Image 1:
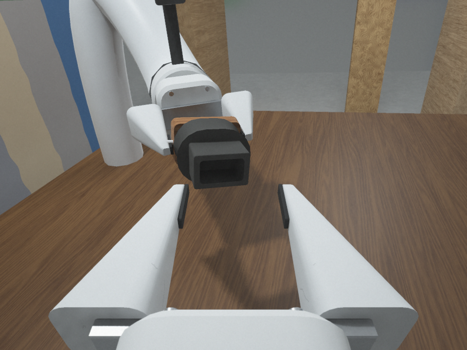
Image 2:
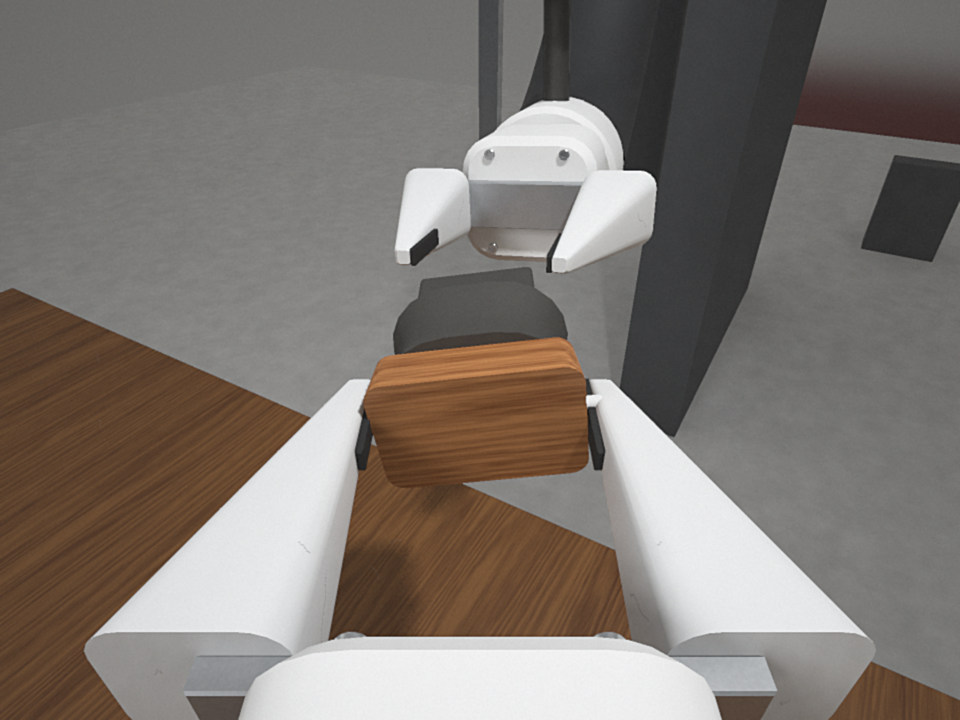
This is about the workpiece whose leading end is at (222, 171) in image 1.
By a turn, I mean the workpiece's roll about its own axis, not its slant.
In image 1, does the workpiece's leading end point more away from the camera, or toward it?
Toward
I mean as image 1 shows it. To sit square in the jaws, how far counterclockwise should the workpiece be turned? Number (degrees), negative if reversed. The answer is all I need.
8
